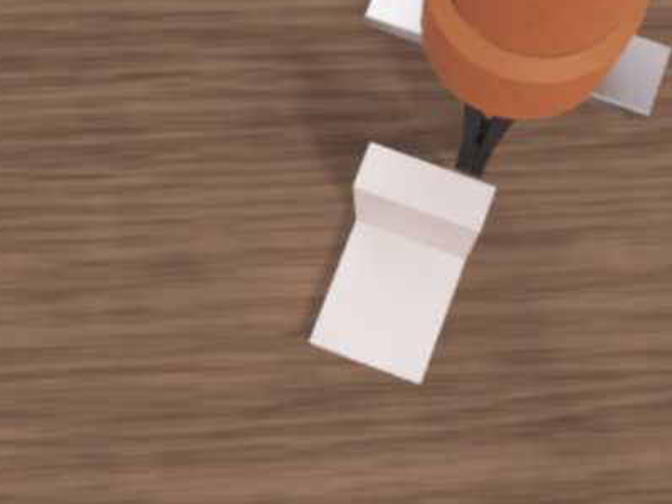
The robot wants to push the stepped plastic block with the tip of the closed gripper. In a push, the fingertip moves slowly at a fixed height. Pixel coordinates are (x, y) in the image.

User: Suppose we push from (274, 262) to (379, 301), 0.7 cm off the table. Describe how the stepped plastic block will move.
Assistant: It slides, and turns counterclockwise by about 30° (seen from above).
